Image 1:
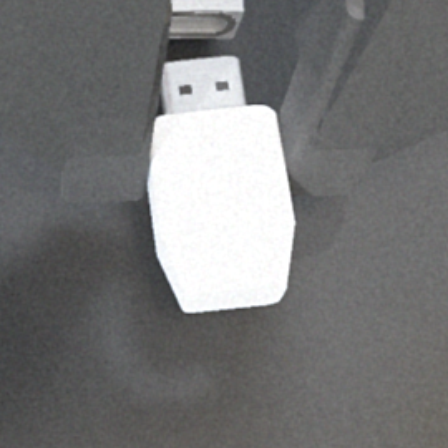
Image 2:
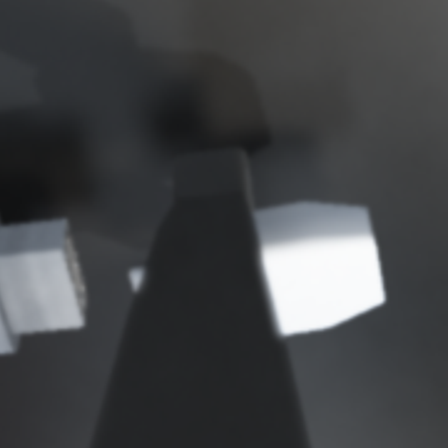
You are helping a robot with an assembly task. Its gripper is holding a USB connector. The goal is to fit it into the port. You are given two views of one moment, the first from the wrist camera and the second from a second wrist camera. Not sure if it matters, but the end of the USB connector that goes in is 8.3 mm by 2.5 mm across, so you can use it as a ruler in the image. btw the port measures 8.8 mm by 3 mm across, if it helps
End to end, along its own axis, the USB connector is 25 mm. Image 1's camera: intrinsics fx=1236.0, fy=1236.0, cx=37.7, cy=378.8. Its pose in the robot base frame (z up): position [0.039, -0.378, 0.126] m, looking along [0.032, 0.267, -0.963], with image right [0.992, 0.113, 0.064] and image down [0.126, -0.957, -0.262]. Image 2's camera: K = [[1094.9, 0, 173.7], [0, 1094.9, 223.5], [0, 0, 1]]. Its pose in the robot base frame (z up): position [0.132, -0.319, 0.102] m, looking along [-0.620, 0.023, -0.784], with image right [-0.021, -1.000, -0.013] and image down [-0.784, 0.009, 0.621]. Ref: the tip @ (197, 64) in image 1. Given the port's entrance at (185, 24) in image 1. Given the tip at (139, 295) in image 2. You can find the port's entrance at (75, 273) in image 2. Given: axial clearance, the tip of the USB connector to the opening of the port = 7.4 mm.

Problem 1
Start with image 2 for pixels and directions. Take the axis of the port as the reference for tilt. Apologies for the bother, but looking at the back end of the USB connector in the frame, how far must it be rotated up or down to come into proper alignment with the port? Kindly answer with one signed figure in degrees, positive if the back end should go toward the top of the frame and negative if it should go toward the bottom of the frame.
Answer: -4°

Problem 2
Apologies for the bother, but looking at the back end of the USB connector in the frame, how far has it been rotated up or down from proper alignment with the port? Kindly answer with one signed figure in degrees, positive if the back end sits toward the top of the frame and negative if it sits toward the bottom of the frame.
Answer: +4°

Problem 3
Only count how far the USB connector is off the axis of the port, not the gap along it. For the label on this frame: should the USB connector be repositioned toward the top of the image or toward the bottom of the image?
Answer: Top

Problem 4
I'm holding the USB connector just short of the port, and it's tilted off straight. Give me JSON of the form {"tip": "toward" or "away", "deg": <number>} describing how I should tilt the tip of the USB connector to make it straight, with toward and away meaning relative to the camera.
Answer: {"tip": "toward", "deg": 3}

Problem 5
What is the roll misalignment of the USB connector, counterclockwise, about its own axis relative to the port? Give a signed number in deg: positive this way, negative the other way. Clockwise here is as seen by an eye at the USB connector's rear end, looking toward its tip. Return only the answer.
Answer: 5

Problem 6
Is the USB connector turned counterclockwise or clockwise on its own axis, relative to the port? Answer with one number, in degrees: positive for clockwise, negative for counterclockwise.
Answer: -5

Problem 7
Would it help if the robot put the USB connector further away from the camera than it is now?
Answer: Yes

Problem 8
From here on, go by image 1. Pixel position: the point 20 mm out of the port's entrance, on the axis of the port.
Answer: (196, 199)

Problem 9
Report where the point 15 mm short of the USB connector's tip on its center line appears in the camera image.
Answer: (219, 202)

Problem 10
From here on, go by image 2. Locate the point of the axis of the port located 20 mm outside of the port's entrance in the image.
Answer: (256, 253)

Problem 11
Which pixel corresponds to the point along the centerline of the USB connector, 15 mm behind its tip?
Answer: (279, 271)

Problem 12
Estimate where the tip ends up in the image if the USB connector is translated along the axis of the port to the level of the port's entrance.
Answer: (71, 302)
